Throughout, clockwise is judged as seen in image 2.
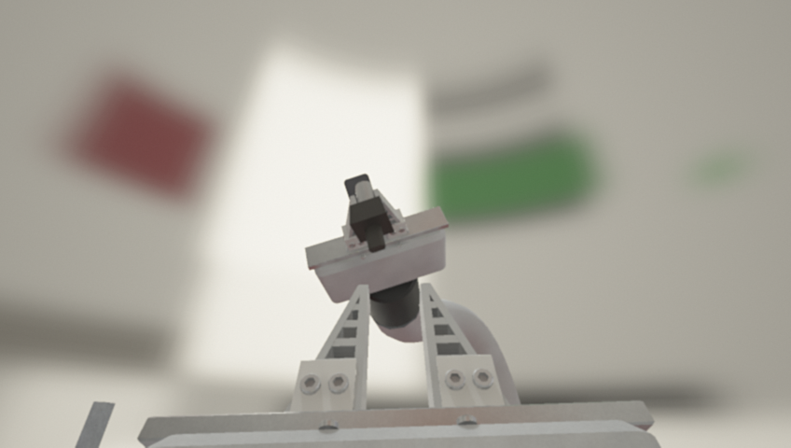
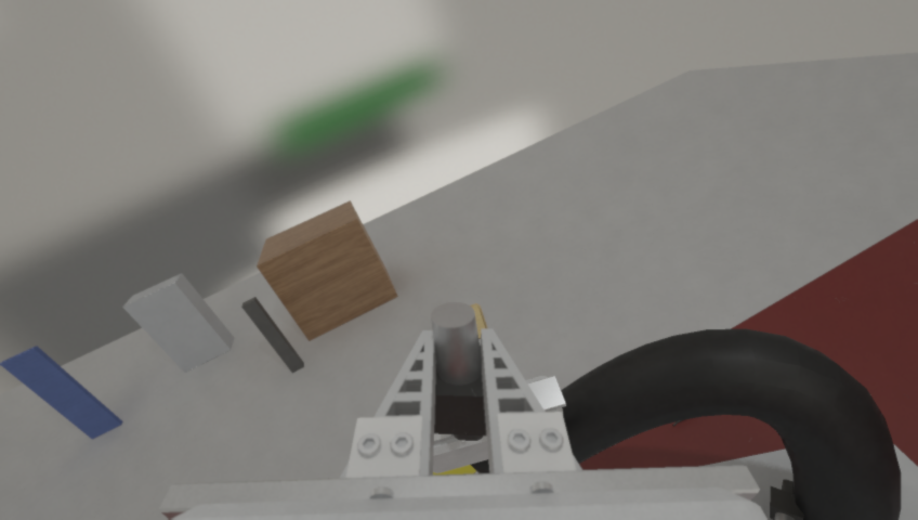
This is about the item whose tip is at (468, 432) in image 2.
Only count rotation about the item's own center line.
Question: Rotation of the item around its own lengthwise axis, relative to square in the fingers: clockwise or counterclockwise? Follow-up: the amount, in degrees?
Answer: clockwise, 7°

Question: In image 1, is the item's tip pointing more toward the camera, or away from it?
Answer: toward
